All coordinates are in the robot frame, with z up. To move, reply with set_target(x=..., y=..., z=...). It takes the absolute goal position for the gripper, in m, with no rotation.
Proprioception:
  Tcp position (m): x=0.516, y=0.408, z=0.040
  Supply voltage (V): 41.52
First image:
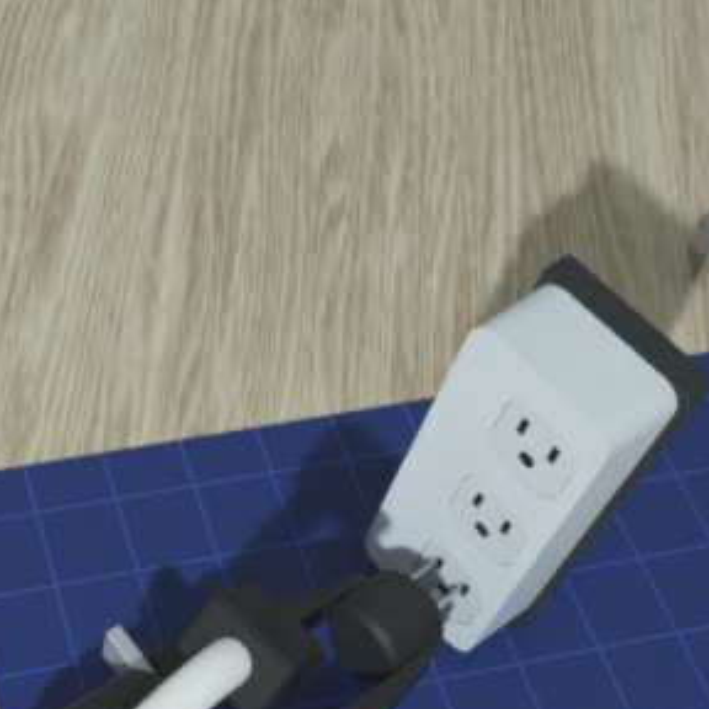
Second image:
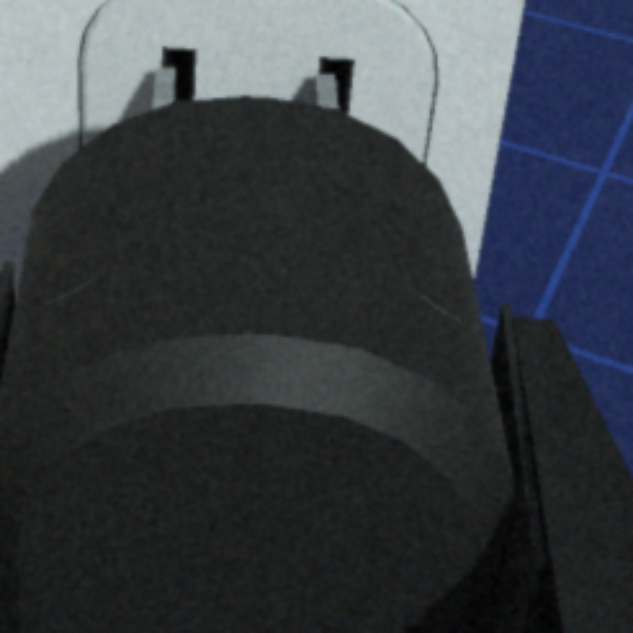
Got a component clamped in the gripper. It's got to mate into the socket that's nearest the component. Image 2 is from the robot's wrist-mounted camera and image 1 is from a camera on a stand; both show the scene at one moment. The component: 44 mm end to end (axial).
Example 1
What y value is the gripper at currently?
0.408
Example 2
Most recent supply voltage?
41.52 V
